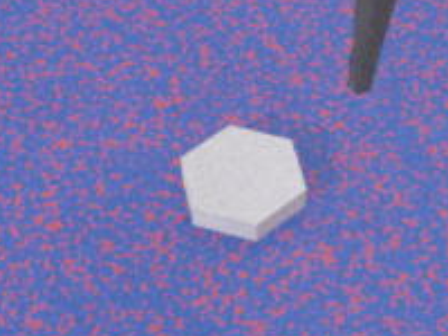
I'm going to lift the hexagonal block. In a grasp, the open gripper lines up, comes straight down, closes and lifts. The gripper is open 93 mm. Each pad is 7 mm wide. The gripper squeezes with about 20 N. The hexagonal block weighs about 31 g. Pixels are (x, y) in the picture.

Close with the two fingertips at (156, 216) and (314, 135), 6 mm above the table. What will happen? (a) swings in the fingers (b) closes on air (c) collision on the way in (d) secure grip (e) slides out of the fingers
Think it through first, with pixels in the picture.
Way in: clear.
The fingers overlap it by 7 mm from their tips.
Width at the pads: 59 mm
Once gripped, the pads press on it about 10° from head-on.
Weight: about 31 g
Center of mass: (242, 181), 6 mm horizontally from the middle of where it's gripped
The pads can hold that.
Answer: d
